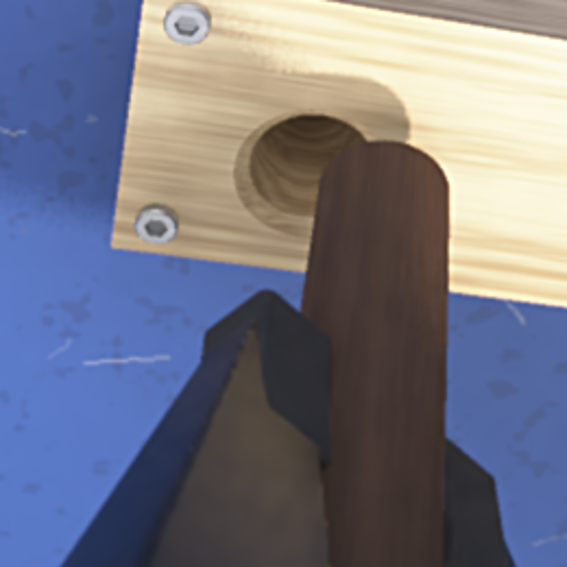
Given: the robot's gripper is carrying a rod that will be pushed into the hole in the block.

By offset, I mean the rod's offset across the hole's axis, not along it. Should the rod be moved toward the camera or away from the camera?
away from the camera
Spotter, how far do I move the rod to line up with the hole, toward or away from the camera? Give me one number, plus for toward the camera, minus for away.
-6 mm
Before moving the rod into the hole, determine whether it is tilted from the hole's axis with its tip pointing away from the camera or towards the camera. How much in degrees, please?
4° towards
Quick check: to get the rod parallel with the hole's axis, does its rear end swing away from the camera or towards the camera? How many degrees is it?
4° towards
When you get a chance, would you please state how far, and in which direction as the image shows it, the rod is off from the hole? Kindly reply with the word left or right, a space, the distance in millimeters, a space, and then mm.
right 9 mm
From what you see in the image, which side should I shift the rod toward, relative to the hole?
The left
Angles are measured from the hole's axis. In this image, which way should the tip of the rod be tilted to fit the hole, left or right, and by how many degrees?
Left, 5 degrees
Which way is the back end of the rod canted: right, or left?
It's canted left.
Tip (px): (384, 192)
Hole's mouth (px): (312, 175)
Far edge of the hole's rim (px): (312, 226)
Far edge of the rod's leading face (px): (384, 241)
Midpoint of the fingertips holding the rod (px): (356, 409)
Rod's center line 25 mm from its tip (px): (371, 348)
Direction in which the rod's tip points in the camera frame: [0.01, -0.52, 0.85]
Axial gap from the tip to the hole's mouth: 12 mm
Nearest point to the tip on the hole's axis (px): (309, 233)
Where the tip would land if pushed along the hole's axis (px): (382, 136)
